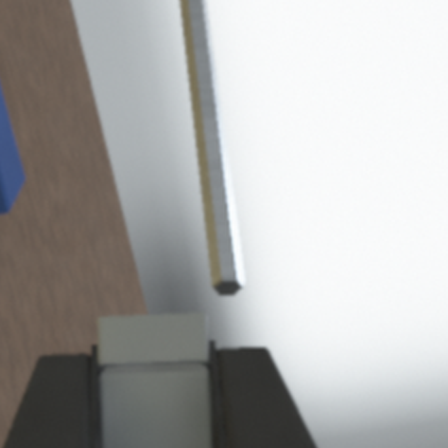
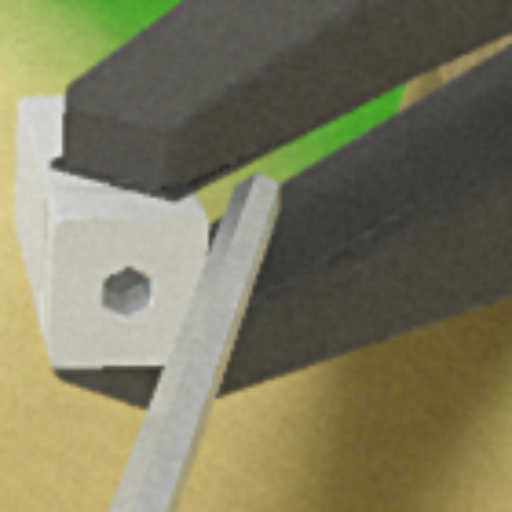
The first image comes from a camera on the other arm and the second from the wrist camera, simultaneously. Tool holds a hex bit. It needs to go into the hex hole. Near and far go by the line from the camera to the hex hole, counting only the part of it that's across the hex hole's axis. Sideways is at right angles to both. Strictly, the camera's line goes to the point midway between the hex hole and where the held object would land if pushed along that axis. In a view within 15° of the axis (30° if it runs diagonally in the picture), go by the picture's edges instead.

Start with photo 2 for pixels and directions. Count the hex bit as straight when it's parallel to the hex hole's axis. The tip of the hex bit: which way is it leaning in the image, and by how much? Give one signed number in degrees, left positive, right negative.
-18°

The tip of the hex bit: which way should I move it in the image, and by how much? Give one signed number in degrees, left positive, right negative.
18°

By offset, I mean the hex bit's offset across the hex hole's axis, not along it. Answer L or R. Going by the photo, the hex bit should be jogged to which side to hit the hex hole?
L

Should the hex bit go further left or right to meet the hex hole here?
left

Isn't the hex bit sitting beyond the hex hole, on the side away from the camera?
No

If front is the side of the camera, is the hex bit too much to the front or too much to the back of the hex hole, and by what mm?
Too much to the front, 3.7 mm.
